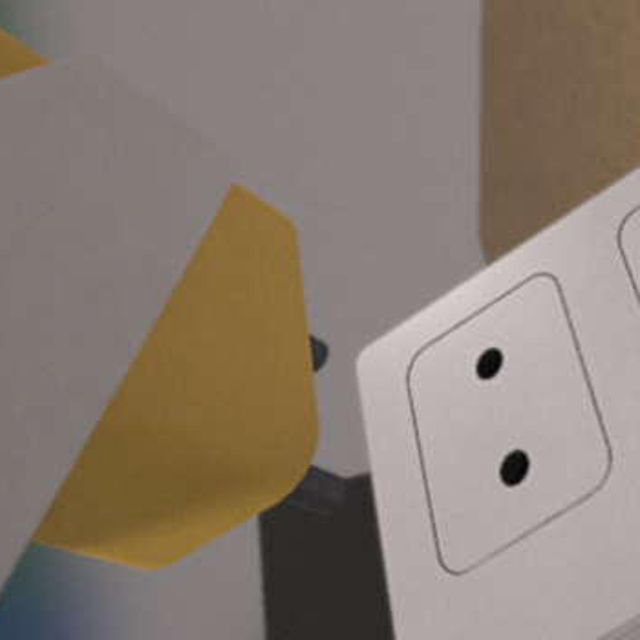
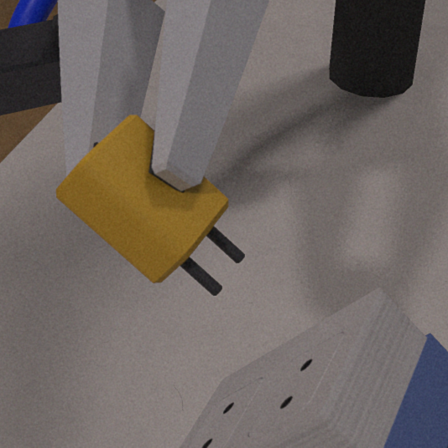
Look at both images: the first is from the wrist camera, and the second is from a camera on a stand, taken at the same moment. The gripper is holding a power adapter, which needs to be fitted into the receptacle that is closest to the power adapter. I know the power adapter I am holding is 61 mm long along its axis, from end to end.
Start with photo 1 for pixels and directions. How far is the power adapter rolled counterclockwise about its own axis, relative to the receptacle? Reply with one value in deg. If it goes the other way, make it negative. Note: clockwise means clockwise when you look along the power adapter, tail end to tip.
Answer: 0

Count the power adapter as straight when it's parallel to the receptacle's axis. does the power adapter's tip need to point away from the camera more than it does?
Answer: no

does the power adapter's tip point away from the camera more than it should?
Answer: yes

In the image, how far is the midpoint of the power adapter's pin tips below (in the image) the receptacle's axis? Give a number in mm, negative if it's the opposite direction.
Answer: 9.7

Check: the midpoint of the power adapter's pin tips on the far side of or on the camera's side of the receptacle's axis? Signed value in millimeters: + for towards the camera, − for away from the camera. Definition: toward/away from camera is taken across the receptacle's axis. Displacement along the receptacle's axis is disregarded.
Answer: 9.6

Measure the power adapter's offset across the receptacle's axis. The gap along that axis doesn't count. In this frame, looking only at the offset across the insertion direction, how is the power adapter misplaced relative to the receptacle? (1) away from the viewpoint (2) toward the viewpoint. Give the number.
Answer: 2

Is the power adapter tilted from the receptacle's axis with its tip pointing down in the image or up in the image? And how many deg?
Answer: Down, 3°

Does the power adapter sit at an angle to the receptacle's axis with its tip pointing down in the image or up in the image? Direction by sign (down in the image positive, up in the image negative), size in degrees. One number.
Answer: 3

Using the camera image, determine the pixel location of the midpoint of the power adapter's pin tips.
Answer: [325, 424]

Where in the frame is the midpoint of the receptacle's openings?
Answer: [501, 414]

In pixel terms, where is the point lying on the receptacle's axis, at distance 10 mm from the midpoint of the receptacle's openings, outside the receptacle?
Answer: [462, 396]

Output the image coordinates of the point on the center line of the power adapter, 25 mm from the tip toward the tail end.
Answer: [167, 352]

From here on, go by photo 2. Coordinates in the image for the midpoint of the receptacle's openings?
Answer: [296, 383]

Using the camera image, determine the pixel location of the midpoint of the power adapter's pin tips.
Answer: [230, 275]

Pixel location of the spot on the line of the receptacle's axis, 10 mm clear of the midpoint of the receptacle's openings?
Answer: [276, 363]

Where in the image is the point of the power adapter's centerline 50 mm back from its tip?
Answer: [119, 175]

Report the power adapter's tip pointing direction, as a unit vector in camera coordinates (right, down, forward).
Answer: [0.72, 0.68, 0.16]

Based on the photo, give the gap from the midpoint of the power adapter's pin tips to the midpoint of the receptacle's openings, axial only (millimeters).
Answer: 40.5 mm

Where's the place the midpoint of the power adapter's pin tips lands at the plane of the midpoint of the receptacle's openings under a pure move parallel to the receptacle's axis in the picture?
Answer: [311, 356]

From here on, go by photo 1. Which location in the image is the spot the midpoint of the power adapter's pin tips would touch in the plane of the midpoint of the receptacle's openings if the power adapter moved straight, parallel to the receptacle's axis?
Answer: [519, 494]

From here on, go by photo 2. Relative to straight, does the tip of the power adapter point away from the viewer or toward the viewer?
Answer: toward
